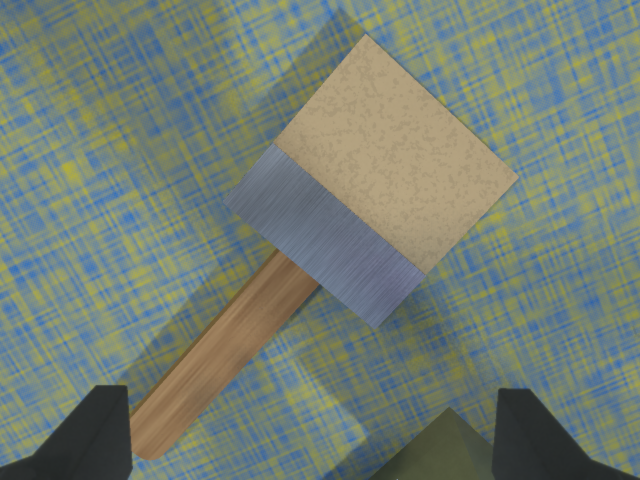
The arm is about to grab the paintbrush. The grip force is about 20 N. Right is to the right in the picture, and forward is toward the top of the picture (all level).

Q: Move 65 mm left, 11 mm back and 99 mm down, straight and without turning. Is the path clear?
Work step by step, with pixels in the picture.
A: Path of the gripper's tip: (312, 429) to (132, 310)
Height above the table: 106 mm to 7 mm
After 113 mm, a finger hits the paintbrush at (260, 290).
Answer: No

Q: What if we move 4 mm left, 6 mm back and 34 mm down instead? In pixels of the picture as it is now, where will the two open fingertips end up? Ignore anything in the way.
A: (152, 379) and (439, 381)
